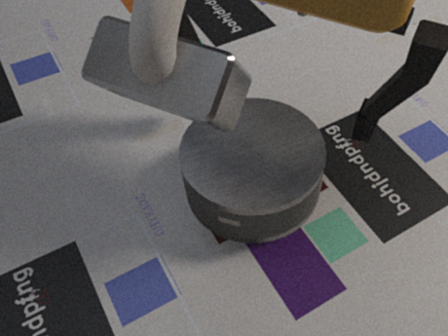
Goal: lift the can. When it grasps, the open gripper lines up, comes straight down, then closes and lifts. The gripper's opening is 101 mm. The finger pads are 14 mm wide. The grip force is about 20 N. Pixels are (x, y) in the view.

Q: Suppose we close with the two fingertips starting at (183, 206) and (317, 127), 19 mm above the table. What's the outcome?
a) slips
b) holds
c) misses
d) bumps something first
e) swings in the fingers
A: b
